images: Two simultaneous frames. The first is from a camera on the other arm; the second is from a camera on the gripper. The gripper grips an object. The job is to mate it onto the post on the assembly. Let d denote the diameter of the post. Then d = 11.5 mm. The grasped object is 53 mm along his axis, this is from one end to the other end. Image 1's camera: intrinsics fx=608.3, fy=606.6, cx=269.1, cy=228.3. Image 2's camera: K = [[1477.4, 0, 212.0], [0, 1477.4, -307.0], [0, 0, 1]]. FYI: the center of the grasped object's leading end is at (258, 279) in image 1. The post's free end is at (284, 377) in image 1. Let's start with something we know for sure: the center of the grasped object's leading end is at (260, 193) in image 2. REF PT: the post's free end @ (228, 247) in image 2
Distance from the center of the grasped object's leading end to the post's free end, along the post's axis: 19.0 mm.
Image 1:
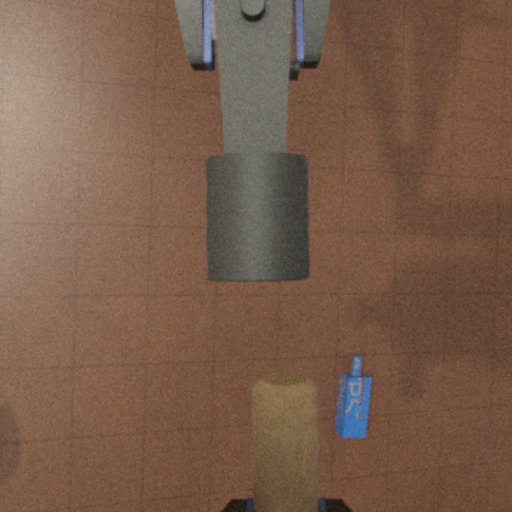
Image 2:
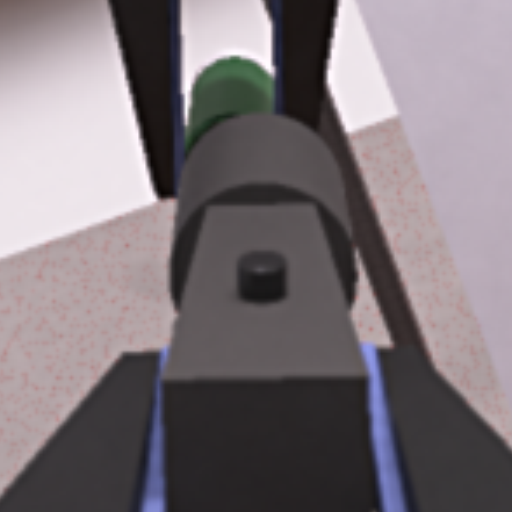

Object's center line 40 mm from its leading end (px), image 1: (255, 25)
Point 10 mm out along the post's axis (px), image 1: (283, 321)
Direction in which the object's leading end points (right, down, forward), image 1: [0.01, 1.00, -0.03]
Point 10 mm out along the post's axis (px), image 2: (226, 277)
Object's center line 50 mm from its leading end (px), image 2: (268, 488)
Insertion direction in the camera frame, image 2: [0.02, 0.06, 1.00]
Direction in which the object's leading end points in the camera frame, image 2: [0.02, -0.03, 1.00]
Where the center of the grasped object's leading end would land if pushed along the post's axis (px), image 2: (259, 145)
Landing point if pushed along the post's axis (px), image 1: (260, 399)
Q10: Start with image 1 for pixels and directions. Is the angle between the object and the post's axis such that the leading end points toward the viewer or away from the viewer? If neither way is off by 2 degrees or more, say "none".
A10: Toward
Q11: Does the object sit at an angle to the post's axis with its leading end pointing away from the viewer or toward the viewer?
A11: Toward
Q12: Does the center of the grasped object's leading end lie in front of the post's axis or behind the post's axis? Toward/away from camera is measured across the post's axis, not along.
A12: In front
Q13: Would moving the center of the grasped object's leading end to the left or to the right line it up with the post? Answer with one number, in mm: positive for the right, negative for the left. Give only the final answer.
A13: 4.0
